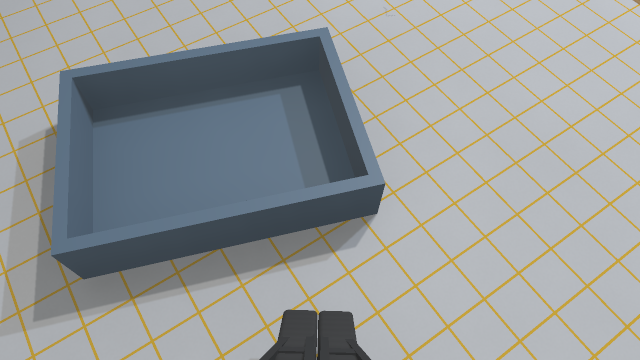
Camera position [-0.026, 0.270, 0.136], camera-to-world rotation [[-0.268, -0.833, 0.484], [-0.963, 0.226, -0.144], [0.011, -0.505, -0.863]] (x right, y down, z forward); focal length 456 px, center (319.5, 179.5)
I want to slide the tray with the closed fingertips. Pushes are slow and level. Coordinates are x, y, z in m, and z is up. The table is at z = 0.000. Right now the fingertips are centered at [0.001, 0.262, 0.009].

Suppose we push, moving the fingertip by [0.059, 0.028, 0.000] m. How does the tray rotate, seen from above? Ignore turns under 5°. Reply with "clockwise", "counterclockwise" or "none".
clockwise

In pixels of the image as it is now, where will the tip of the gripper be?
[186, 172]

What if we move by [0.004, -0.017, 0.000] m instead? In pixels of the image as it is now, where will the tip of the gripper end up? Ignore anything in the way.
[371, 298]
